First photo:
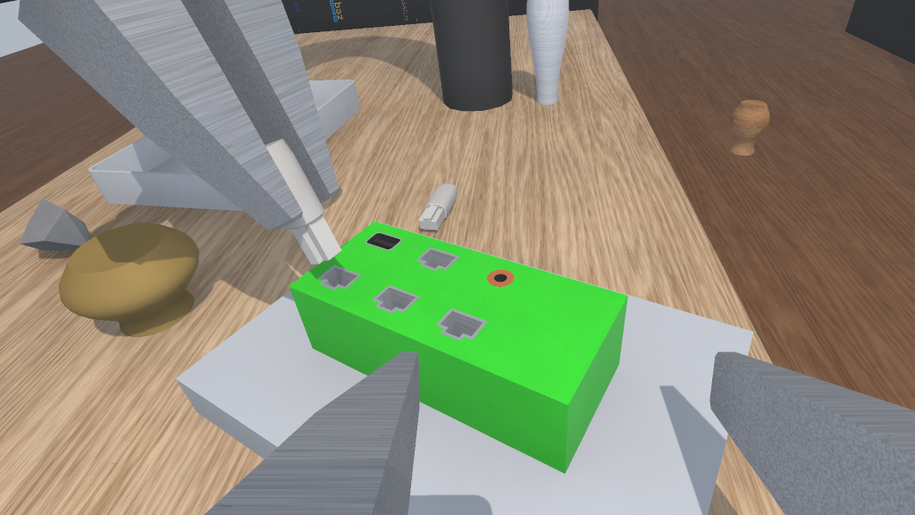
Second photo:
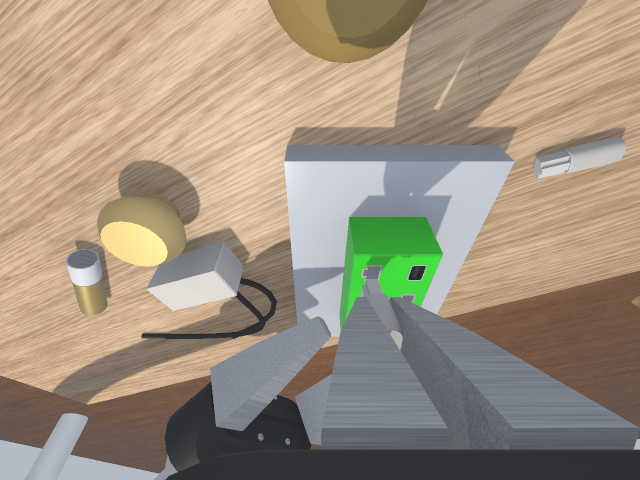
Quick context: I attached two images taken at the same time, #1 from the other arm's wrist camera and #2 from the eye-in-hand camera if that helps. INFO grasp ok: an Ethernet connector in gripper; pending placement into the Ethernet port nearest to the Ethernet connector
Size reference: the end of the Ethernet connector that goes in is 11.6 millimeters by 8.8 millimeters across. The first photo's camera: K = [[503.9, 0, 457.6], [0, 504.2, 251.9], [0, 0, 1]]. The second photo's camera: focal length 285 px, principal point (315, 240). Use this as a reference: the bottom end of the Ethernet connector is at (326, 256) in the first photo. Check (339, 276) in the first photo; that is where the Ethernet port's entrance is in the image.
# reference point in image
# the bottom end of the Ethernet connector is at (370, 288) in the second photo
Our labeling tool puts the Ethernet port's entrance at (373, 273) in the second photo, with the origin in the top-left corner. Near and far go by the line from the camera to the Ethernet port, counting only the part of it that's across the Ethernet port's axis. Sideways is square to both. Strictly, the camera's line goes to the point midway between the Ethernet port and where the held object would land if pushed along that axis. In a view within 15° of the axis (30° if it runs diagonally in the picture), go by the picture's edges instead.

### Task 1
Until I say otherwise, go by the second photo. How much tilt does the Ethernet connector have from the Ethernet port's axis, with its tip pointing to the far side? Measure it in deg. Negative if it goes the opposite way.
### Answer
19

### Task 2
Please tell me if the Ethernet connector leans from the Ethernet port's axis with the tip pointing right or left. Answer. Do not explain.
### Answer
left

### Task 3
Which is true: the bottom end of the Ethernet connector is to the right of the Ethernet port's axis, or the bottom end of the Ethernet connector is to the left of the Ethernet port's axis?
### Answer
left

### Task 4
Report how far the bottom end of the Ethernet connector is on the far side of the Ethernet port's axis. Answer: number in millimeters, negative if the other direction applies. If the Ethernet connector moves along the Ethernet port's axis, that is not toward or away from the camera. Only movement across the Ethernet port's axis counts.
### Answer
-1

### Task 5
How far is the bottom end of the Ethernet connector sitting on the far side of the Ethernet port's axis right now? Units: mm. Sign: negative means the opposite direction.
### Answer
-1

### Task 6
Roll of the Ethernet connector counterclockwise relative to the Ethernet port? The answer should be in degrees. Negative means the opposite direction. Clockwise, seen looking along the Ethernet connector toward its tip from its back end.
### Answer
0

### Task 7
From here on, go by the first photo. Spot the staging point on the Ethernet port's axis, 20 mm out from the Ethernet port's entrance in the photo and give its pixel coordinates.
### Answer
(326, 233)

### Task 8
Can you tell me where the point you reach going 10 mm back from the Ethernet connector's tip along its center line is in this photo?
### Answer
(313, 232)

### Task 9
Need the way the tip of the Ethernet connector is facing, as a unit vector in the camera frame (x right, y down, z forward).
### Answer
[0.38, 0.85, 0.38]

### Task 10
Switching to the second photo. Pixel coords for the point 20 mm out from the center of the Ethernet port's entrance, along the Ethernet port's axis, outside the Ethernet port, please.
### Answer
(378, 300)

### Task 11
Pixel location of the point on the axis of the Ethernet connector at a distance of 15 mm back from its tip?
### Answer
(376, 304)

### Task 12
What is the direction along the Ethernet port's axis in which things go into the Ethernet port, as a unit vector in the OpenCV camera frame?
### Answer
[0.00, -0.68, 0.74]

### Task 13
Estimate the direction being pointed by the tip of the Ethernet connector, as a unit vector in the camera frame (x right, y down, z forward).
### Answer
[0.00, -0.38, 0.92]

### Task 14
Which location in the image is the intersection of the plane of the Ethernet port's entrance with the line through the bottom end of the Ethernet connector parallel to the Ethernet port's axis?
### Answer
(368, 273)

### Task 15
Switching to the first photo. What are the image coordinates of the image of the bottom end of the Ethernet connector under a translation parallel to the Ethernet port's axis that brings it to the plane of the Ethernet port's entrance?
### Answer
(334, 281)
